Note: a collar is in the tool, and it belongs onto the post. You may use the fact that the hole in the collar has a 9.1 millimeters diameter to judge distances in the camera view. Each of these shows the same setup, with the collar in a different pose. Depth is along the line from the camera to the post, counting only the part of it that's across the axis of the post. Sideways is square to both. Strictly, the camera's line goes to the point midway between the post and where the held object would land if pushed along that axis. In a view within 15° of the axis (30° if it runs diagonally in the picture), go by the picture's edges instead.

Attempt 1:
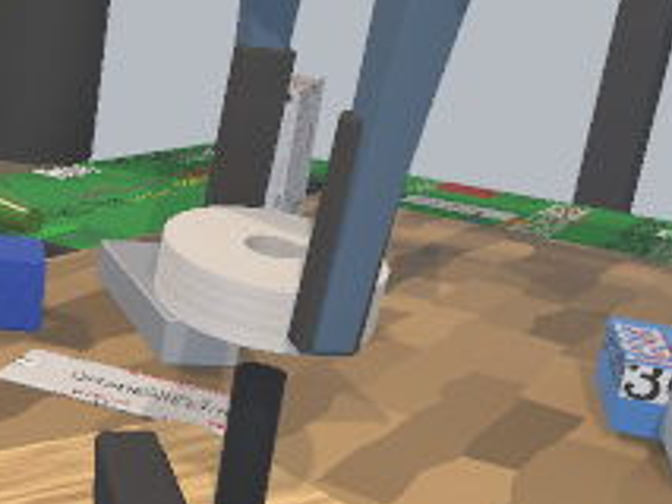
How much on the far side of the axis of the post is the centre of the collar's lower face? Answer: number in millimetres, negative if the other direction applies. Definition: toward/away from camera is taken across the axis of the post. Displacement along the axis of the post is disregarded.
-0.9

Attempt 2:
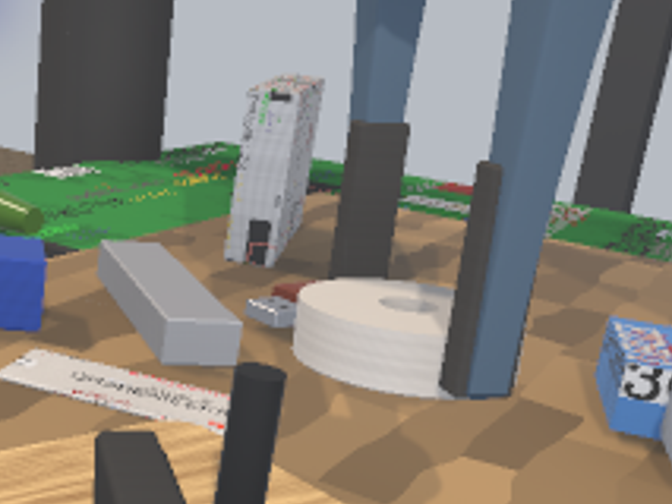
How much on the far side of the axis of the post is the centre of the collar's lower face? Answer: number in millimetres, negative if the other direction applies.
9.8
